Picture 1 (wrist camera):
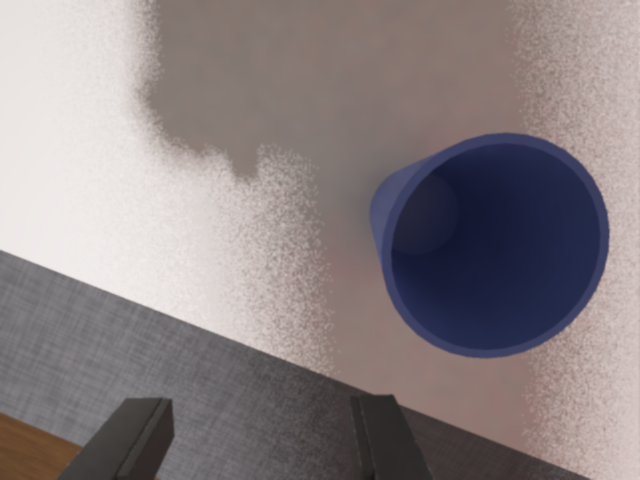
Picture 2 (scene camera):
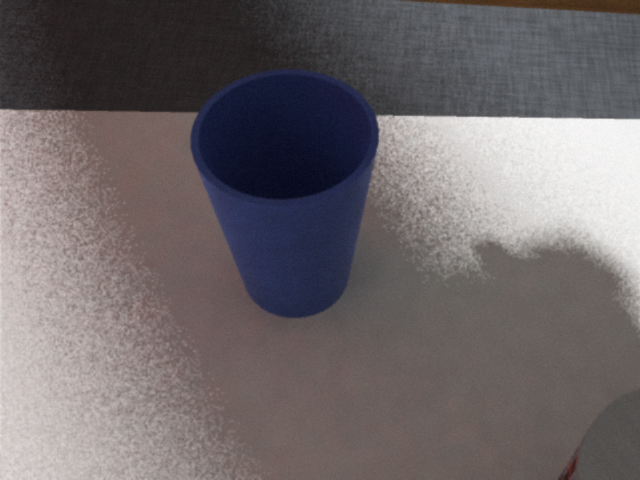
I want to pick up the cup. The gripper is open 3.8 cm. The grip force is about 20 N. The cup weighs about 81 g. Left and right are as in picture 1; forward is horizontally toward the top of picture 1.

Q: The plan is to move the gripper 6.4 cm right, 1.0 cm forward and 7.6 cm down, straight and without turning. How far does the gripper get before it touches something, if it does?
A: About 8.9 cm

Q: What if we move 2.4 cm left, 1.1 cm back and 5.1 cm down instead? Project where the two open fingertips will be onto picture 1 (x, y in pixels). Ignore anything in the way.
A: (153, 353) and (263, 351)

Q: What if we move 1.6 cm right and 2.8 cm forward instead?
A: (244, 292) and (426, 291)

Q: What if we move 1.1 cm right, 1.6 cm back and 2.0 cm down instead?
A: (242, 422) and (379, 420)

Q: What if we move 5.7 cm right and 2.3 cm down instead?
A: (408, 361) and (542, 360)
